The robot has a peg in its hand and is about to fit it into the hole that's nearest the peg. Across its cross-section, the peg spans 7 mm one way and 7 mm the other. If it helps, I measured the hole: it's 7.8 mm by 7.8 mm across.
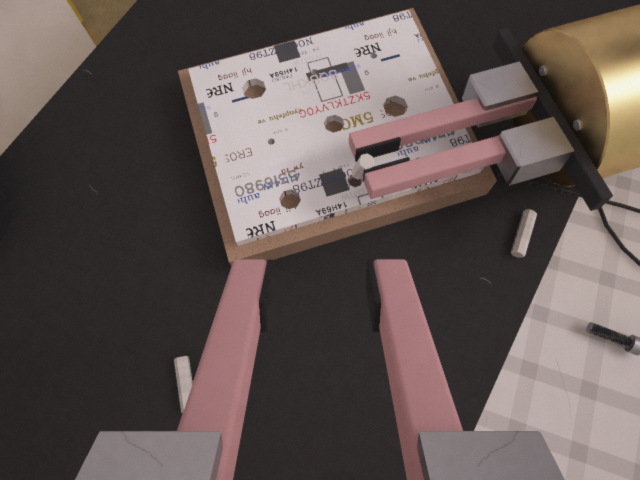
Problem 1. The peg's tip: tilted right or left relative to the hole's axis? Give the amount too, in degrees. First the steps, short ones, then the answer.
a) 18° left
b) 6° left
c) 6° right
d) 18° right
Tip at (358, 172)
20 mm back along its center line: (364, 164)
If it were straight, that would be at (360, 153)
The difference has a component of 4.7 px right
At about 2.09 px/mm, that's 4.7 / 2.09 = 2.2 mm
Its top leans asin(2.2 / 20) = 6° that way, so its tip points left
Final answer: b
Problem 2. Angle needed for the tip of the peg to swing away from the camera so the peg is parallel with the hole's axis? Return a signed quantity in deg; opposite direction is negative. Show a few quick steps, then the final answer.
Tip at (358, 172)
20 mm back along its center line: (364, 164)
If it were straight, that would be at (360, 153)
The difference has a component of 9.6 px toward the camera
At about 1.86 px/mm, that's 9.6 / 1.86 = 5.2 mm
Its top leans asin(5.2 / 20) = 15° that way, so its tip points away from the camera
Final answer: -15
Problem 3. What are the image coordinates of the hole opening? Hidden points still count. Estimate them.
(355, 179)
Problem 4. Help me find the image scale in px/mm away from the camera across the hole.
1.7
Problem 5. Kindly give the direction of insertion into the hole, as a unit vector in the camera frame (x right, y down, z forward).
[0.02, 0.32, 0.95]
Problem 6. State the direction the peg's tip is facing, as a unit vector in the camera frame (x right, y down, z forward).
[-0.06, 0.06, 1.00]
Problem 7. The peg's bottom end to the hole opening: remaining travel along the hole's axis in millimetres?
7.3 mm
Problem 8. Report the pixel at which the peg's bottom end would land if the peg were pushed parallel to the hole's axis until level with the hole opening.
(357, 178)
